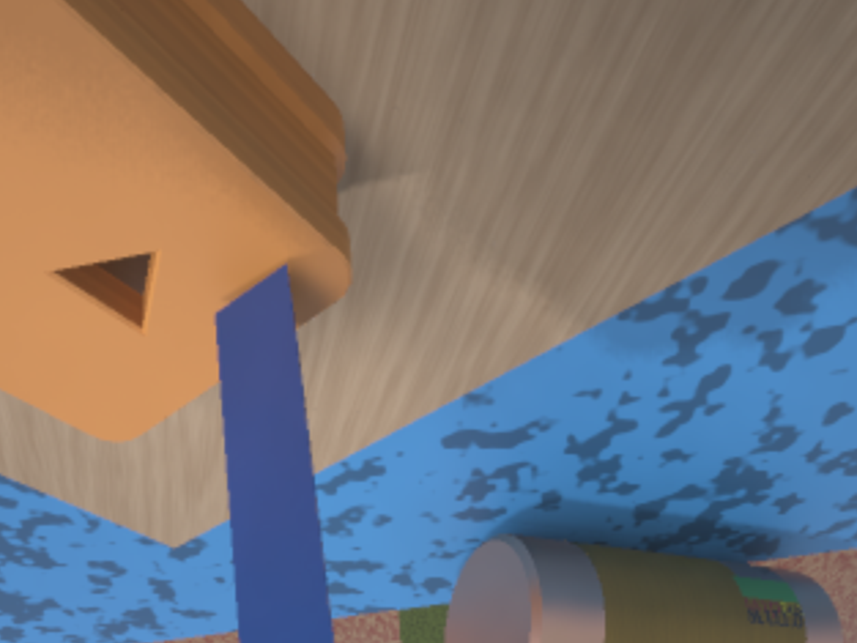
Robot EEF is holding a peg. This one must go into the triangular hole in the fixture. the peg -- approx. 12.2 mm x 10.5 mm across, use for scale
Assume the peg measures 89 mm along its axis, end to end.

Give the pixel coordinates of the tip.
(266, 306)
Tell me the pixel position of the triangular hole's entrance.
(117, 288)
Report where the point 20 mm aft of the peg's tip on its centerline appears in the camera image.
(278, 423)
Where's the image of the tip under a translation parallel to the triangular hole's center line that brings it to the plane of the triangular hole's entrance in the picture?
(266, 295)
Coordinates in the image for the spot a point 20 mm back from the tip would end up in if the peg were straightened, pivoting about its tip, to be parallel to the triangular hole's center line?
(269, 435)
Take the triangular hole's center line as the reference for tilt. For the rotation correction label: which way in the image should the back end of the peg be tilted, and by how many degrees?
Left, 3°
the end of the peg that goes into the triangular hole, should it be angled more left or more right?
right
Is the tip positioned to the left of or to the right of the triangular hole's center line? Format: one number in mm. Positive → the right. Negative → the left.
+19.5
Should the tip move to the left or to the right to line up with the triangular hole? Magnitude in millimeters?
19.5 mm left
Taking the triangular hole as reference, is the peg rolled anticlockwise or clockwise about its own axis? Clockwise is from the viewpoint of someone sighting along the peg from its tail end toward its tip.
Anticlockwise
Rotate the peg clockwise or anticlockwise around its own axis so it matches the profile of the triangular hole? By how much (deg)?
23° clockwise
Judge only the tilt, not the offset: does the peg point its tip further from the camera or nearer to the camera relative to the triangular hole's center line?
Further
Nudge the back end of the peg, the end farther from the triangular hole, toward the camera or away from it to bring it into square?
Away from it
